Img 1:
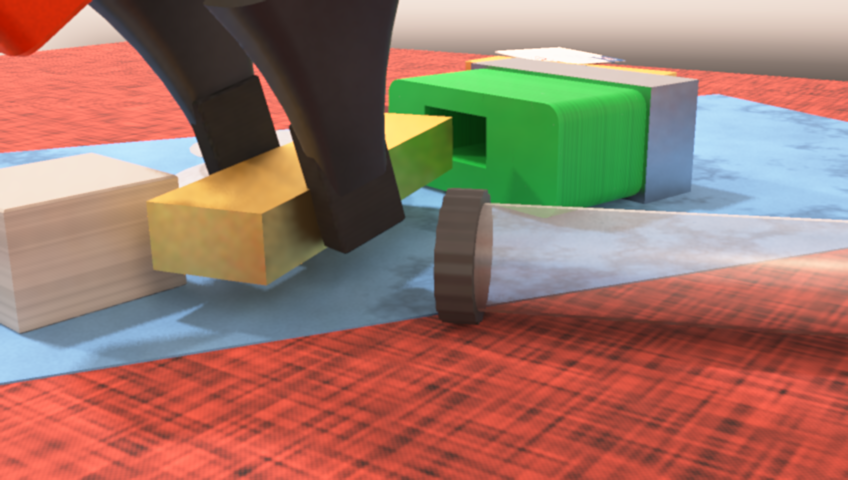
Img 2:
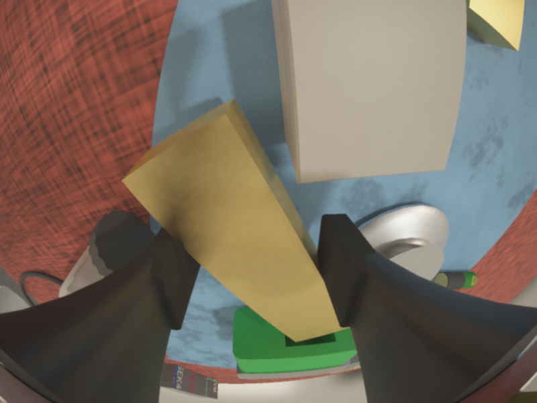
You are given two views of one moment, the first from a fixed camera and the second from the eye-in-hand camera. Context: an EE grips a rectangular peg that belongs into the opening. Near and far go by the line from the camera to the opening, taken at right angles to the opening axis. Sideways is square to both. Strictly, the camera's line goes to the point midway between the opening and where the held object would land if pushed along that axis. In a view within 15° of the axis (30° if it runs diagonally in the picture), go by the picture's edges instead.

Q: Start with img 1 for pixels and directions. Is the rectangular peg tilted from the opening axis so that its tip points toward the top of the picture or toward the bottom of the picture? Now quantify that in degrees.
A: Up, 7.6°
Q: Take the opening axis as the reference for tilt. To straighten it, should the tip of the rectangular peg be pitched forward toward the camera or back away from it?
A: The tip should be pitched forward toward the camera.
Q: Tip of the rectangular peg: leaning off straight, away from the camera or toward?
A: Away
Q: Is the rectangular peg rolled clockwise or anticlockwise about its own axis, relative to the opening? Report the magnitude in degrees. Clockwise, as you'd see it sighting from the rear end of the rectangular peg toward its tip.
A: 0.0°
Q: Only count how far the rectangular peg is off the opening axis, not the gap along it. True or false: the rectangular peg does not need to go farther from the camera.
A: True
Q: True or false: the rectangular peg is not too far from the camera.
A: False
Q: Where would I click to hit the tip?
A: (408, 139)
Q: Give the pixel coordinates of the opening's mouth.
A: (454, 136)
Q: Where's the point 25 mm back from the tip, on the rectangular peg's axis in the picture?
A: (374, 157)
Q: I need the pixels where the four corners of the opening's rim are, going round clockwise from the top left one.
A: (424, 105), (486, 117), (486, 168), (425, 153)
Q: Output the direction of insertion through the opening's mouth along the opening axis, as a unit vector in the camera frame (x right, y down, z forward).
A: [0.77, -0.19, 0.61]
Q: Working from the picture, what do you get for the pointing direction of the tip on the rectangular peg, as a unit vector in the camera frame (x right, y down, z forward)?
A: [0.39, -0.29, 0.88]
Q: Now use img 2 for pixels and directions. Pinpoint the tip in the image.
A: (320, 322)
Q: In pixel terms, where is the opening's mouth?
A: (309, 332)
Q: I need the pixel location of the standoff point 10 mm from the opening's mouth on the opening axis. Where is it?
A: (312, 326)
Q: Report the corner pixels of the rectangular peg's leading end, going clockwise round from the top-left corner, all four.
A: (293, 316), (343, 301), (350, 327), (295, 341)
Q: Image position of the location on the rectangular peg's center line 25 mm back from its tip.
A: (305, 304)
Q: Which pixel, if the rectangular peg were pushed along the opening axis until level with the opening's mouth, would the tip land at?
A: (314, 332)
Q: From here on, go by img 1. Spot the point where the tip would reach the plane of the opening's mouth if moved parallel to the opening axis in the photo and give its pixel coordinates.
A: (448, 132)
